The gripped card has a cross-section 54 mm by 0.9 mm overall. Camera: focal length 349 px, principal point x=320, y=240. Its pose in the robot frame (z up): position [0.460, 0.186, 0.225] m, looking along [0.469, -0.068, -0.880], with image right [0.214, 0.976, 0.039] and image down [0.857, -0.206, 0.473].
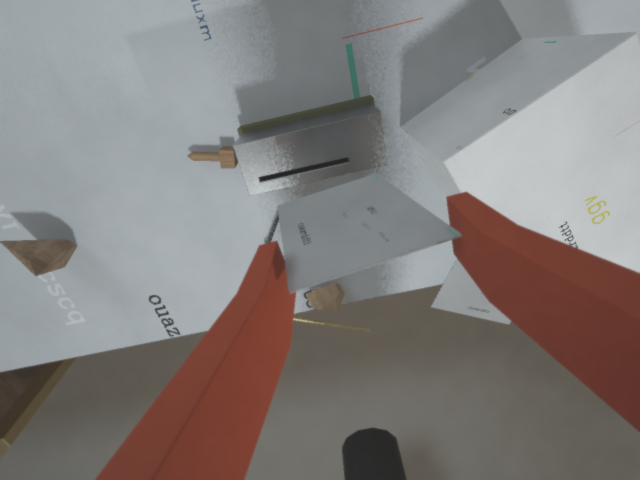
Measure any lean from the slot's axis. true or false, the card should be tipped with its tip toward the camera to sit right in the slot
true
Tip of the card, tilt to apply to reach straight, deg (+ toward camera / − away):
5°
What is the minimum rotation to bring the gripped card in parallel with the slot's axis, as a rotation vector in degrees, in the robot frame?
[7, 4, 0]
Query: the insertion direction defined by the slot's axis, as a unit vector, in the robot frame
[0.00, 0.00, -1.00]
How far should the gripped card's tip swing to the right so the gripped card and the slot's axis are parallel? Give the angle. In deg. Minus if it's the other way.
7
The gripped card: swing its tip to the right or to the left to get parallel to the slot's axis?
Right
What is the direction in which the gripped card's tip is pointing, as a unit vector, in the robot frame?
[0.07, -0.13, -0.99]
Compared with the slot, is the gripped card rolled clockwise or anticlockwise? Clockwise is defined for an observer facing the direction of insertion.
Anticlockwise
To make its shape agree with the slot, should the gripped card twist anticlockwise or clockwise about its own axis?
Clockwise
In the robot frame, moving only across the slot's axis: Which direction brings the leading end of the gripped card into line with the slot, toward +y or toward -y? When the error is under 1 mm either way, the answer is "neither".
-y
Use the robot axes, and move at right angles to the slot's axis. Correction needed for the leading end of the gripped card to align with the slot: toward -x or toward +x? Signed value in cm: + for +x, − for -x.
-0.21
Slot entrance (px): x=303, y=170
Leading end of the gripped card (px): x=327, y=190
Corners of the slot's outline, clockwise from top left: x=258, y=177, x=348, y=157, x=349, y=162, x=260, y=182
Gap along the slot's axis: 3.72 cm
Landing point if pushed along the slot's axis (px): x=323, y=169
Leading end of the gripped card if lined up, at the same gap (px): x=303, y=191
